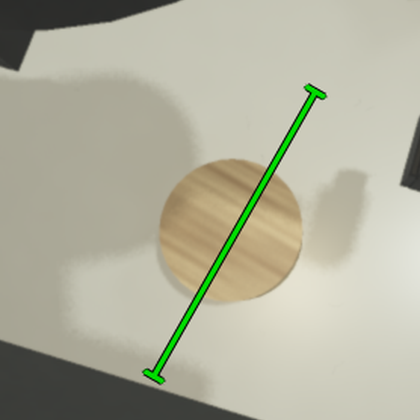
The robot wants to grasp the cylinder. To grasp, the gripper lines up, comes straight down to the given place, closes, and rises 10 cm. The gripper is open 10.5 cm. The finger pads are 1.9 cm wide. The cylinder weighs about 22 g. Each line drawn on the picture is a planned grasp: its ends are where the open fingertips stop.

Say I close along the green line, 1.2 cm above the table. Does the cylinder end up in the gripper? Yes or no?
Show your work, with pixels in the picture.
Open fingertips: (153, 376) and (315, 91)
Way in: clear.
The fingers overlap it by 1.3 cm from their tips.
Width at the pads: 4.2 cm
Once gripped, the pads press on it head-on.
Weight: about 22 g
Center of mass: (235, 233), 0.0 cm horizontally from the middle of where it's gripped
The pads can hold that.
Answer: Yes
